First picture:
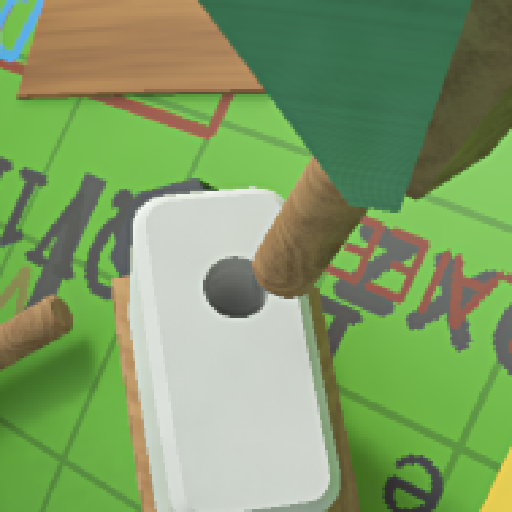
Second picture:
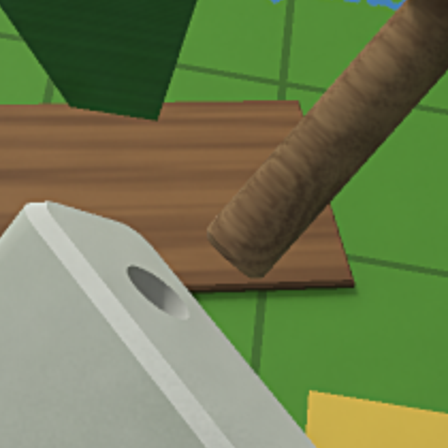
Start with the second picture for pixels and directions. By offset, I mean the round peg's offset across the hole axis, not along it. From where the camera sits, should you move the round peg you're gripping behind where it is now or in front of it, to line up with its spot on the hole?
In front
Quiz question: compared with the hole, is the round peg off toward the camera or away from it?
Away from it
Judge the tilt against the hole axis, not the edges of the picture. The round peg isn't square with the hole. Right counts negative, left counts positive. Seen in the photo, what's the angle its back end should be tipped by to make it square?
2°
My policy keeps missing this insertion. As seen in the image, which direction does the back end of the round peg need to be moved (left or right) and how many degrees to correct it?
Left, 2 degrees
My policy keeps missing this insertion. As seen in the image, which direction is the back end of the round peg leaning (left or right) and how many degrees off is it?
Right, 2 degrees
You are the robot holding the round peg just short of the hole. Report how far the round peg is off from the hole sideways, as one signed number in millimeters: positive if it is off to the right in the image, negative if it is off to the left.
+4.1 mm
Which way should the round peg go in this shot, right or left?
It should go left.
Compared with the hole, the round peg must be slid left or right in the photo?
Left
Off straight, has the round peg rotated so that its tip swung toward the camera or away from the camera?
Toward the camera
